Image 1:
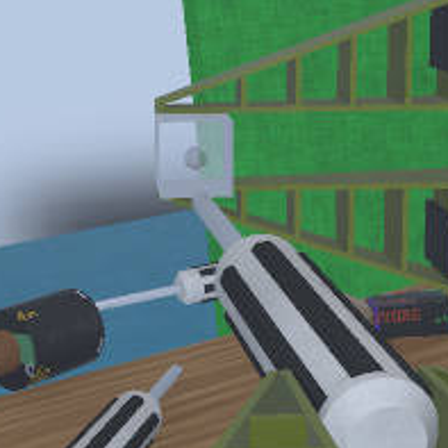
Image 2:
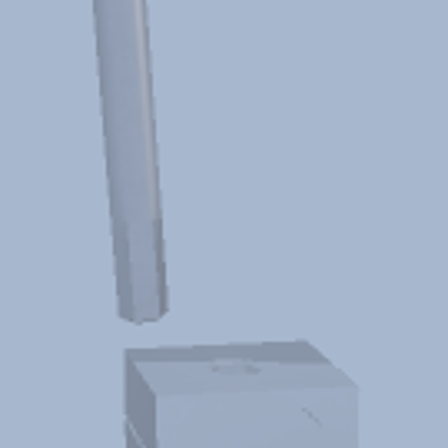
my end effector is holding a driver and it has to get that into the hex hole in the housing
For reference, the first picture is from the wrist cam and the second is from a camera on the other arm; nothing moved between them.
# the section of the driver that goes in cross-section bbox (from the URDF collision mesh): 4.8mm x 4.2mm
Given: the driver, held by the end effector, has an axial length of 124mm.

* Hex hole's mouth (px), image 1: (196, 159)
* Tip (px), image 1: (200, 200)
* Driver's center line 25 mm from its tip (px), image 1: (224, 231)
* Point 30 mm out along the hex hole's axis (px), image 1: (207, 182)
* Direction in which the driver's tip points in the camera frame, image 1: [-0.17, -0.26, 0.95]
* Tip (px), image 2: (143, 315)
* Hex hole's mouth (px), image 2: (235, 366)
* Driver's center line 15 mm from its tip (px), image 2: (132, 164)
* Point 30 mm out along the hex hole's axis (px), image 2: (234, 54)
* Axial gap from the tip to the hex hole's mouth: 6 mm
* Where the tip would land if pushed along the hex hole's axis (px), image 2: (144, 372)
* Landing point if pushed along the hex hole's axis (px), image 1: (198, 195)
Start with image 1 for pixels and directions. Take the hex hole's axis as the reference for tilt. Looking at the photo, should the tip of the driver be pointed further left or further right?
It should be pointed further right.
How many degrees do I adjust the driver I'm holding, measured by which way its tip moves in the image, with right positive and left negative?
7°
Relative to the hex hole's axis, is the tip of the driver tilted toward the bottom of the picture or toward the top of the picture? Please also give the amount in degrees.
5° up
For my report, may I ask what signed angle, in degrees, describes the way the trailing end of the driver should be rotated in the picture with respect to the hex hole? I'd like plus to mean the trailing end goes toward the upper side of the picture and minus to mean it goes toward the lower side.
+5°
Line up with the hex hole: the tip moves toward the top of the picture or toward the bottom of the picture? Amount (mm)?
9 mm up
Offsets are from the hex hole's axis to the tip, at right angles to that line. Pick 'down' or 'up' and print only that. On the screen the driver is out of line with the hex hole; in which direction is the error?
down
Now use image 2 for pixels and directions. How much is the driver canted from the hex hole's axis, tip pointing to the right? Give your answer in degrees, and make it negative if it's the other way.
3
